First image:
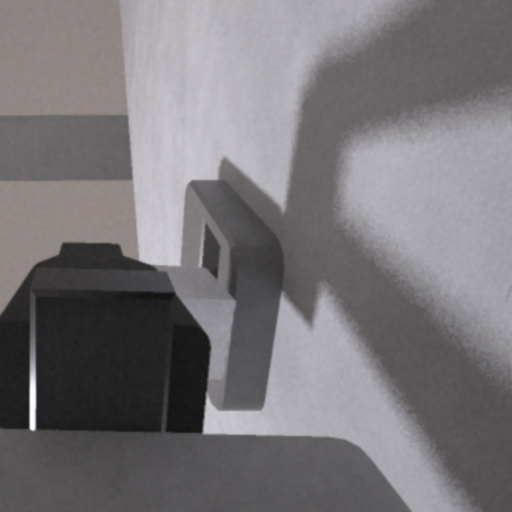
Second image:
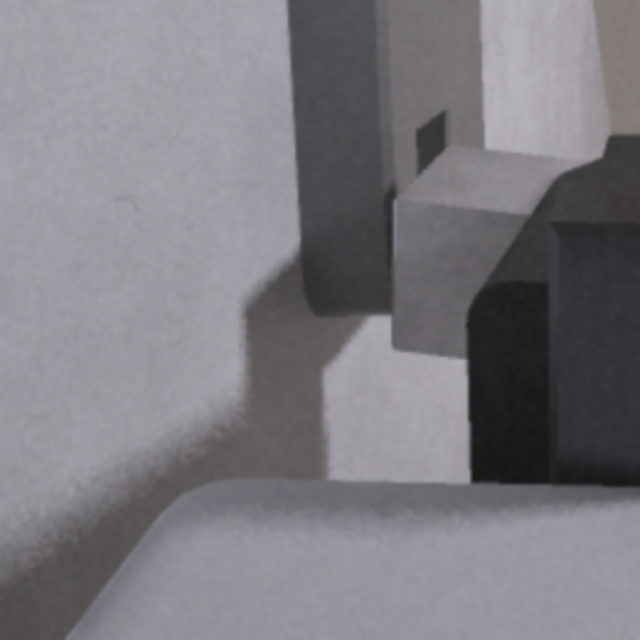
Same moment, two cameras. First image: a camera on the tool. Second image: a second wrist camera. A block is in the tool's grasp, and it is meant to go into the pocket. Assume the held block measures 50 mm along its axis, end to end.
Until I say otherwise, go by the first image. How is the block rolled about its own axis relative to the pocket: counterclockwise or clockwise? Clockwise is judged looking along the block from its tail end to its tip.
Counterclockwise

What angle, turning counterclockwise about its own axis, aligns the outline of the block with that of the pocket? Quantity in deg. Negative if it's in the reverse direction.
-6.6

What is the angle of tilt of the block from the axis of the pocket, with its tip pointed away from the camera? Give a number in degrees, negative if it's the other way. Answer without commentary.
7.1

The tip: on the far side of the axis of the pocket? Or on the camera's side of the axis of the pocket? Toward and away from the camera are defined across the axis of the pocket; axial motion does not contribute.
Camera's side

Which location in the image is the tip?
[215, 320]

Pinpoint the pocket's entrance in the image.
[208, 263]

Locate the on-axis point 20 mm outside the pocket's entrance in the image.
[154, 263]

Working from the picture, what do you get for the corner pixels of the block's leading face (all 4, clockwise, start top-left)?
[207, 270], [236, 301], [223, 376], [197, 335]

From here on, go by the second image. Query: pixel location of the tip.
[420, 240]

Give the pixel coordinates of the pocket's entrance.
[436, 181]

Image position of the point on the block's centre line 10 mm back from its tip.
[482, 248]

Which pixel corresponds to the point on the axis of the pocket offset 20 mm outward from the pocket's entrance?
[536, 180]

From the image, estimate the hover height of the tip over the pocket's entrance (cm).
0.67 cm

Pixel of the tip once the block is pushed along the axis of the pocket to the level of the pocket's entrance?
[378, 241]

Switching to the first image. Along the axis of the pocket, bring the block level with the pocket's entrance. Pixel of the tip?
[237, 319]
